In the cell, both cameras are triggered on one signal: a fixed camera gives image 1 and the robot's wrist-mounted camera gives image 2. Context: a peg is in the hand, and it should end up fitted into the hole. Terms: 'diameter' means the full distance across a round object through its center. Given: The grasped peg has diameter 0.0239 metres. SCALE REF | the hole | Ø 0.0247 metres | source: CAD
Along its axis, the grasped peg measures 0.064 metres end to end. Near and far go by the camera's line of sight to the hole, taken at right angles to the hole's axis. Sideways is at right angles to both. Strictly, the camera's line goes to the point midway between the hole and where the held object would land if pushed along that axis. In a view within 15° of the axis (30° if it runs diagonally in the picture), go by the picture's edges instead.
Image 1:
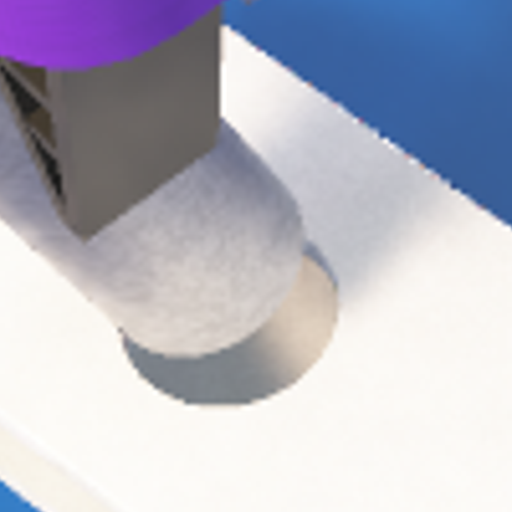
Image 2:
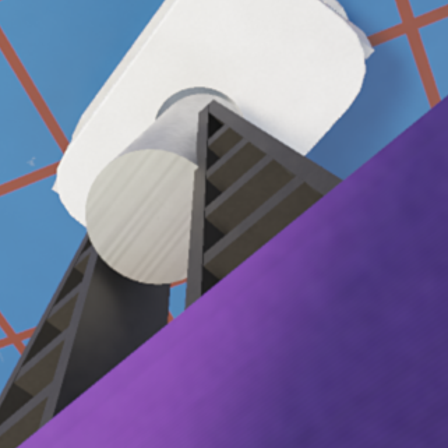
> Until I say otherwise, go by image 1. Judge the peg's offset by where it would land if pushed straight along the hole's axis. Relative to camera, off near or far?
Far

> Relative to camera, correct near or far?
Near

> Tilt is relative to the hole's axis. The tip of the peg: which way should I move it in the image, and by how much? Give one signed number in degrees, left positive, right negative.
15°

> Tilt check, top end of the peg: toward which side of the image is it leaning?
Left
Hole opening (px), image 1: [228, 310]
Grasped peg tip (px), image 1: [202, 255]
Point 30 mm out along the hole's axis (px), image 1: [179, 166]
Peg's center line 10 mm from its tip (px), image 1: [163, 216]
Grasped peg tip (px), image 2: [203, 140]
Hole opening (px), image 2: [199, 129]
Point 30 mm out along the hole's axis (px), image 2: [195, 183]
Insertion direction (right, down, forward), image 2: [0.00, -0.46, 0.89]
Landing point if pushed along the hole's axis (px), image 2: [204, 124]
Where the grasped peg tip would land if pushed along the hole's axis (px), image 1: [217, 300]

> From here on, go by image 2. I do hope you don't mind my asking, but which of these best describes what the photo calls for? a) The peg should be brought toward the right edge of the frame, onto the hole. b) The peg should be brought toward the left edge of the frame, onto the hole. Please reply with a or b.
b

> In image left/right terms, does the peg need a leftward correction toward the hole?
Yes
